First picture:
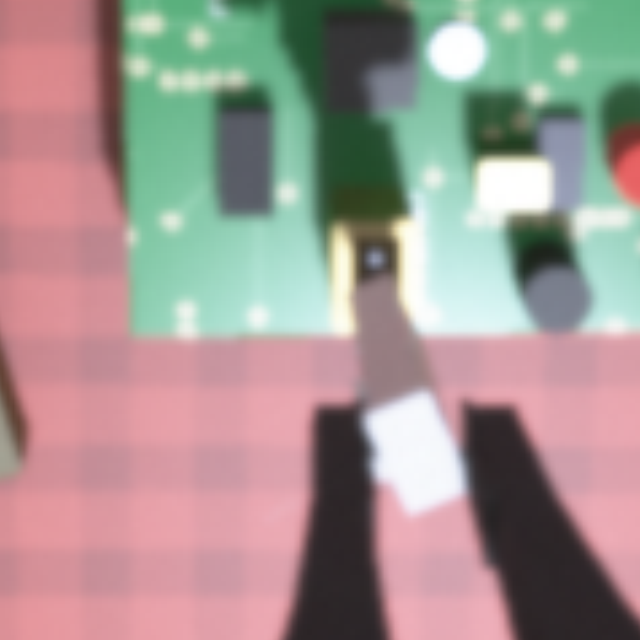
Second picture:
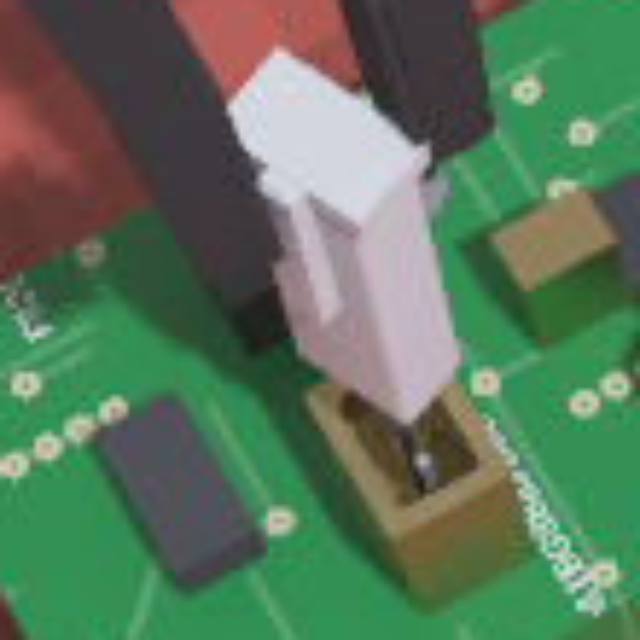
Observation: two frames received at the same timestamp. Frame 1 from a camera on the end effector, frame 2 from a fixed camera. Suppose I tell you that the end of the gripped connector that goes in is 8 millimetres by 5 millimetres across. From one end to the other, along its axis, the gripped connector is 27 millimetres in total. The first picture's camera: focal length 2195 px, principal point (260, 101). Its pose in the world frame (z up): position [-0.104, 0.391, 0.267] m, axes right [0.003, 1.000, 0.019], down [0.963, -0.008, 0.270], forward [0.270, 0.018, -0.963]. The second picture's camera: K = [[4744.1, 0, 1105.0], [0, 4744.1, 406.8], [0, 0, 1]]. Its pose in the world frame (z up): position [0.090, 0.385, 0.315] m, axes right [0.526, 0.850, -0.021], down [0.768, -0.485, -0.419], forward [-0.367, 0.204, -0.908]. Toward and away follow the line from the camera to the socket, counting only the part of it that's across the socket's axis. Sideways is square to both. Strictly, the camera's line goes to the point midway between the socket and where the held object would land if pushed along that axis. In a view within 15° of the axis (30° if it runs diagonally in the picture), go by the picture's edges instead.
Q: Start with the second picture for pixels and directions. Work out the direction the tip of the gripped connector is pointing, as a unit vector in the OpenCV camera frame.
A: [-0.03, 0.40, 0.92]
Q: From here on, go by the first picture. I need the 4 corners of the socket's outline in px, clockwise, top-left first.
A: (349, 236), (404, 236), (403, 316), (348, 317)
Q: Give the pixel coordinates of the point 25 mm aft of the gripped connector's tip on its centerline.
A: (415, 440)
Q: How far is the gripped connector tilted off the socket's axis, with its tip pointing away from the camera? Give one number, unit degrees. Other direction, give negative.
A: -2.7
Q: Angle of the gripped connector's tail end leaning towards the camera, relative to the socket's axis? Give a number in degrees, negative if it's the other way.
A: -2.7
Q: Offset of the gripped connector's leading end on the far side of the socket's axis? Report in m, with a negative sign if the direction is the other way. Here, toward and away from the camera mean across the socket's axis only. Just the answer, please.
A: 0.000
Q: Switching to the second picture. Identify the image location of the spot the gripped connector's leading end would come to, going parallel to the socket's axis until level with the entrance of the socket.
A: (408, 434)
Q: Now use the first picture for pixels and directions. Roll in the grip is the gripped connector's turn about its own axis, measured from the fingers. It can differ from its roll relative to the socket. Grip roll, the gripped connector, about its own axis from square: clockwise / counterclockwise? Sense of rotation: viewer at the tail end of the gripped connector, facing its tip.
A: counterclockwise
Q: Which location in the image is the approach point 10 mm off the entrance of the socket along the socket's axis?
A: (383, 314)
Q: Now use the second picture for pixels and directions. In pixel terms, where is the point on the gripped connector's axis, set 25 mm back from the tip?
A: (323, 155)
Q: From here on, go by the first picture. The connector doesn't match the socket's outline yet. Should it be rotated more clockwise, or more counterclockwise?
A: It should be rotated more clockwise.
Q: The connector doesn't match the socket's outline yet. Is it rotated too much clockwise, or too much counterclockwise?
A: It's rotated too much counterclockwise.
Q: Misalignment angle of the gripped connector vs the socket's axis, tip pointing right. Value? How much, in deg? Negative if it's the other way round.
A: -1.1
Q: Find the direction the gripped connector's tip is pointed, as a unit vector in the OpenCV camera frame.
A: [-0.05, -0.31, 0.95]
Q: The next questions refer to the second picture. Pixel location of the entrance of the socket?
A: (407, 433)
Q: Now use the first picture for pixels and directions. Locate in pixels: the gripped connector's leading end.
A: (384, 317)
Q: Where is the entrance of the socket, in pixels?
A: (376, 276)
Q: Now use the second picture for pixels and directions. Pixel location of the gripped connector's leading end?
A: (380, 357)
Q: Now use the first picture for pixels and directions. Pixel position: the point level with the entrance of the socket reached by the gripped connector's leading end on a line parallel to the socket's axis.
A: (376, 278)
